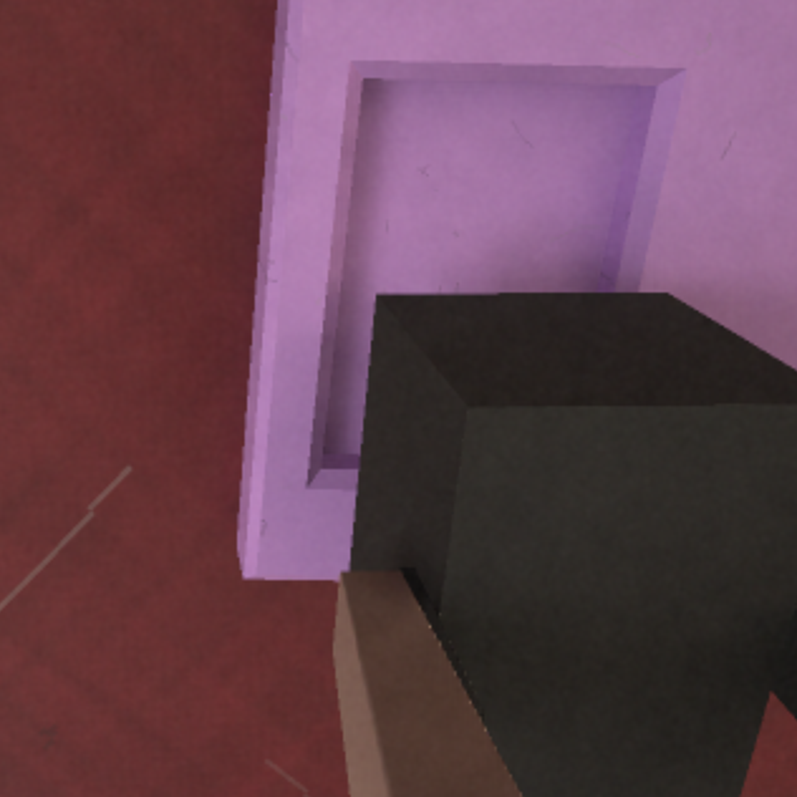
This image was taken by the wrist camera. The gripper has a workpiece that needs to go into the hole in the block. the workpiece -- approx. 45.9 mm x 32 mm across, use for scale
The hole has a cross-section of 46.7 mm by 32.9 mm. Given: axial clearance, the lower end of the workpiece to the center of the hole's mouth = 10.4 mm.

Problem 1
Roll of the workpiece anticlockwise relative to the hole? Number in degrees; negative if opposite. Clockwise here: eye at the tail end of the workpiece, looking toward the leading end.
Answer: 1.3
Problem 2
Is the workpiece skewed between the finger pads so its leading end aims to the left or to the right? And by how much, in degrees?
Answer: 1.0° left
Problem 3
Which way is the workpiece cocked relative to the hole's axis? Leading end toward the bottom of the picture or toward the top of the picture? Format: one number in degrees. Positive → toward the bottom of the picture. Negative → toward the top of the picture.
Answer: 0.0
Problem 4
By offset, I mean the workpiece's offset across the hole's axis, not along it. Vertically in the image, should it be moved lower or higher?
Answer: Higher
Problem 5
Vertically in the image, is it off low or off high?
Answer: Low
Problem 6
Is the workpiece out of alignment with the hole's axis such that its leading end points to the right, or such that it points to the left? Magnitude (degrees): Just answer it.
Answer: 0.7° left
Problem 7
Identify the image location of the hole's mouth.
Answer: (482, 295)
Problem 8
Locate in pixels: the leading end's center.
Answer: (492, 485)
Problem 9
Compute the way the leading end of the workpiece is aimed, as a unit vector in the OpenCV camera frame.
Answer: [-0.02, -0.45, 0.89]
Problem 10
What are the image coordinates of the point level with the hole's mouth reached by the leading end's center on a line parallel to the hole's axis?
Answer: (469, 452)
